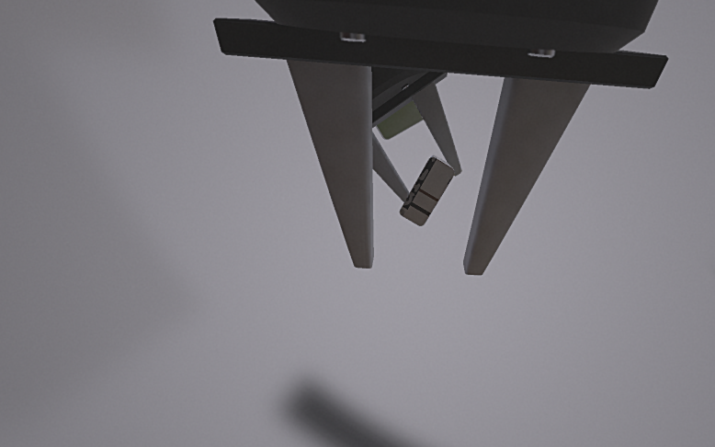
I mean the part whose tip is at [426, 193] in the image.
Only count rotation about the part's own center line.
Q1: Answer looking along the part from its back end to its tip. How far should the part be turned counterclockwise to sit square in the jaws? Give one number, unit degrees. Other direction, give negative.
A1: 29
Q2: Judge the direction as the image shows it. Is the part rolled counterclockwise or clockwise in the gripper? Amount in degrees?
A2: 29° counterclockwise
